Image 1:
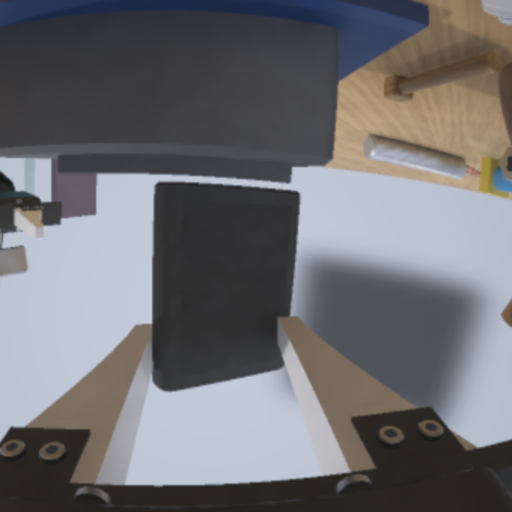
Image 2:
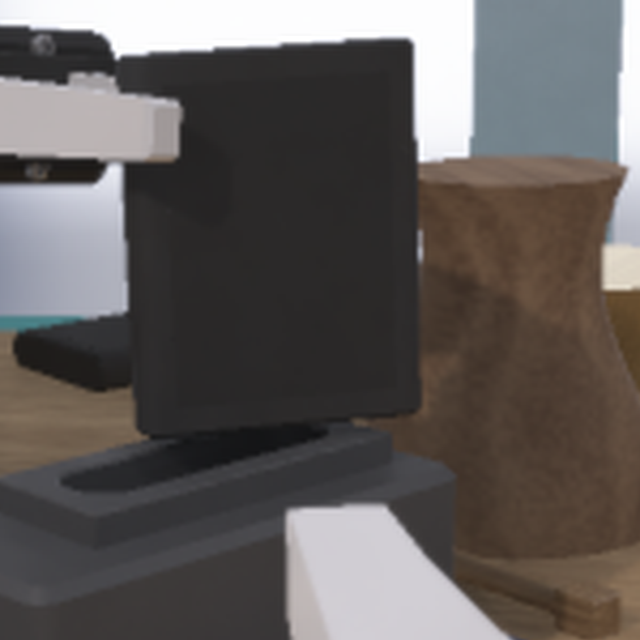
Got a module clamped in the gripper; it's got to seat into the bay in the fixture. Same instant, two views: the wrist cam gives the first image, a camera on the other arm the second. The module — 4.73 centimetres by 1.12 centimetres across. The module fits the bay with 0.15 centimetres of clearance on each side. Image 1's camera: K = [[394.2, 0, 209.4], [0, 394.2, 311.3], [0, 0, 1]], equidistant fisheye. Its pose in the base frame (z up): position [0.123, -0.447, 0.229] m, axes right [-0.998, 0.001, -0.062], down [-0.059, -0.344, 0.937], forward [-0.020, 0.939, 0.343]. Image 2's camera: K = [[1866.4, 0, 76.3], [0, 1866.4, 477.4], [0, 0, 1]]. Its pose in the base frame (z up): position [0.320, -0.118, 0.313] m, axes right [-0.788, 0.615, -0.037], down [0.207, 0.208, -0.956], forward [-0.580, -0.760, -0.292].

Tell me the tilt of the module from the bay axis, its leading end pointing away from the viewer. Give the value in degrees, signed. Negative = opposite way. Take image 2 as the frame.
-3
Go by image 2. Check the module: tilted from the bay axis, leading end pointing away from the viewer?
No
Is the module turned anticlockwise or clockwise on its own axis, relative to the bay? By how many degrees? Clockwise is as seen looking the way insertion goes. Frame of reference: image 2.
28° clockwise
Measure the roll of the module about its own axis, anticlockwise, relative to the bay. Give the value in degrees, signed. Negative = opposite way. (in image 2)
-28
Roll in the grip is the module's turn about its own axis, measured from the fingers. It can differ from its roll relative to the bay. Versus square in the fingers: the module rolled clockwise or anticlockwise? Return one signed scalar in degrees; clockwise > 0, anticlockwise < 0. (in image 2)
28
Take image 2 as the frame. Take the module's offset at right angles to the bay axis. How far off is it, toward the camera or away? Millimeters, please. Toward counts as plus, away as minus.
-10.5 mm
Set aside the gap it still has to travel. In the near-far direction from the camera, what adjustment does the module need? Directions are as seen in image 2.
Move it nearer the camera.
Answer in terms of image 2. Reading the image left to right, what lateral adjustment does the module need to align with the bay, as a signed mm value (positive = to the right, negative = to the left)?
-13.2 mm
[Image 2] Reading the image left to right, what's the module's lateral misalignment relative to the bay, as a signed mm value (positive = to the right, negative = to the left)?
+13.2 mm
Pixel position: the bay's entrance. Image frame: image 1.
(175, 174)
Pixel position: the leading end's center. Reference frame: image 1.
(233, 185)
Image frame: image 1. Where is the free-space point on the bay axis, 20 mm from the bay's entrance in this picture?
(172, 242)
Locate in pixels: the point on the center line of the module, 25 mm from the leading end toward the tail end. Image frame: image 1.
(228, 269)
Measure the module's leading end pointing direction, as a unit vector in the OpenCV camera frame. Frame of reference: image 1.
[0.05, -0.96, -0.29]
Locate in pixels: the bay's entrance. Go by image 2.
(197, 454)
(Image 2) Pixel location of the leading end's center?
(279, 422)
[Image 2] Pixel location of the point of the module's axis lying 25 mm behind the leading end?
(273, 269)
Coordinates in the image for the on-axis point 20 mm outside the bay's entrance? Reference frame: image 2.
(194, 330)
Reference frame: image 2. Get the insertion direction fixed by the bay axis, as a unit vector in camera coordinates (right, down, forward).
[0.04, 0.96, 0.29]
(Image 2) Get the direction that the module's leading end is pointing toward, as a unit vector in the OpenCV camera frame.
[0.06, 0.97, 0.23]
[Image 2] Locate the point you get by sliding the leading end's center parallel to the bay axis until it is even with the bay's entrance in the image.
(279, 435)
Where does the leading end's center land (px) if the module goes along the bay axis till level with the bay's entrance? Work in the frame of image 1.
(233, 178)
